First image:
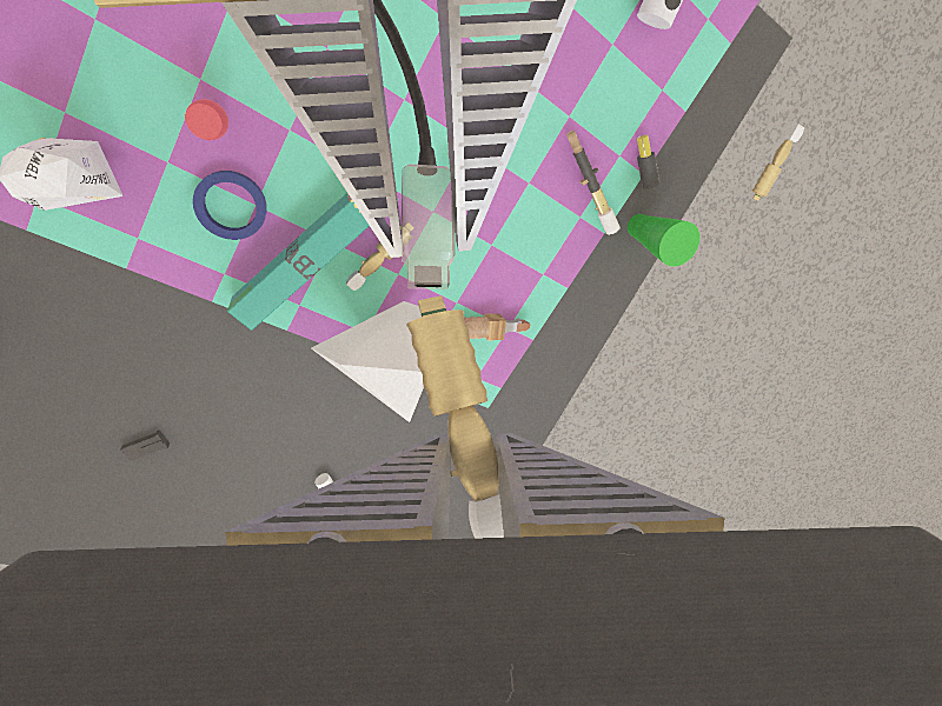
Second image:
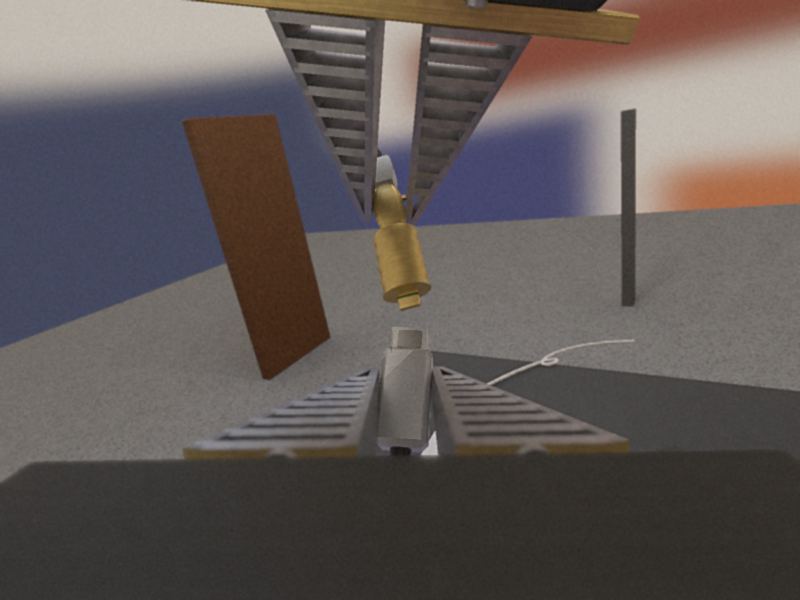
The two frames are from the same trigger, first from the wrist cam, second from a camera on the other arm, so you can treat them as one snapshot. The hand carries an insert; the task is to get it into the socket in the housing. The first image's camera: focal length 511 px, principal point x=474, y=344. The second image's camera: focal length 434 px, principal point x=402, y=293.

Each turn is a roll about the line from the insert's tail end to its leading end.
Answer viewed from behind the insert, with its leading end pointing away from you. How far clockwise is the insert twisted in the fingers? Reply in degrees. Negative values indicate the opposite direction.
15
